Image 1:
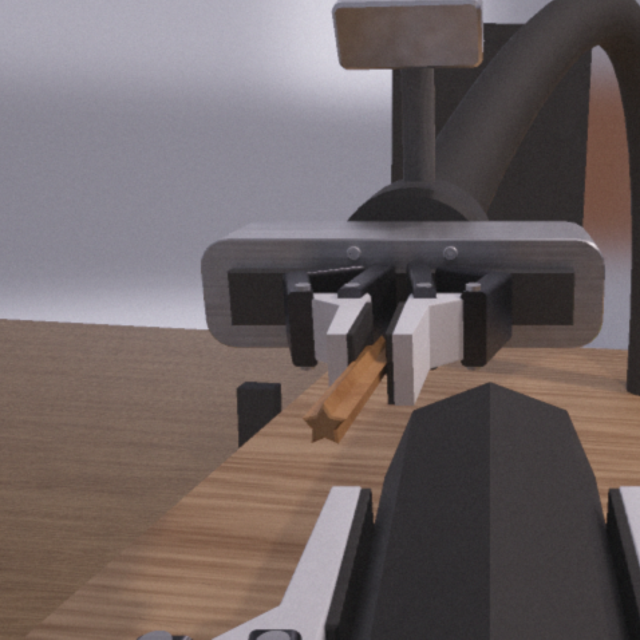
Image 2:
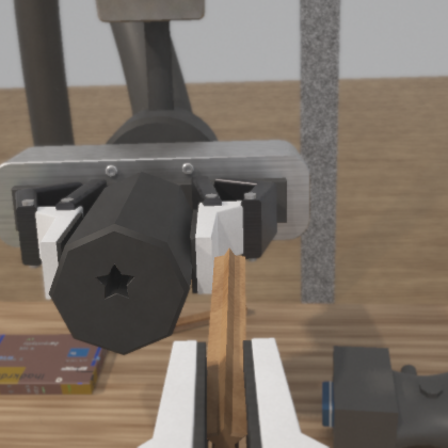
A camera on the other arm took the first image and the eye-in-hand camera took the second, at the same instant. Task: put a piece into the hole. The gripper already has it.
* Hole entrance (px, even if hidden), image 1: (493, 457)
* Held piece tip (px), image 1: (323, 426)
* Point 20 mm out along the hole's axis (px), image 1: (492, 410)
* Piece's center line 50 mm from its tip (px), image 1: (370, 366)
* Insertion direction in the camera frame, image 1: [0.00, 0.37, -0.93]
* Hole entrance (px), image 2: (115, 283)
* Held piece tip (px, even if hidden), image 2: (229, 260)
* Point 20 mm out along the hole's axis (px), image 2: (104, 312)
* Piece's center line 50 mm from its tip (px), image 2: (226, 379)
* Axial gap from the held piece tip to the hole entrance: 1 mm
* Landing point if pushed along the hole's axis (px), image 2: (229, 258)
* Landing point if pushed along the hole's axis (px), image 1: (322, 429)
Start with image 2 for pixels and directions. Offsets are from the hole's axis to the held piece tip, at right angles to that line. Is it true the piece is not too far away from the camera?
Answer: Yes
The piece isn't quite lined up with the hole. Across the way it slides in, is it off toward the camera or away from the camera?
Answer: toward
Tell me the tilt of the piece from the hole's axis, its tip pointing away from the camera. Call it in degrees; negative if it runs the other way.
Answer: -11.4
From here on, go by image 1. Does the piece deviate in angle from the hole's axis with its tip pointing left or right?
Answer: Left
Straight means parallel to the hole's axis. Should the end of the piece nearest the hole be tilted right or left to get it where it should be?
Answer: right
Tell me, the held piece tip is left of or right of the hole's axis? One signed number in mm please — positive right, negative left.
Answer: -34
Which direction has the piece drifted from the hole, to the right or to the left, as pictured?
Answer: It has drifted to the left.
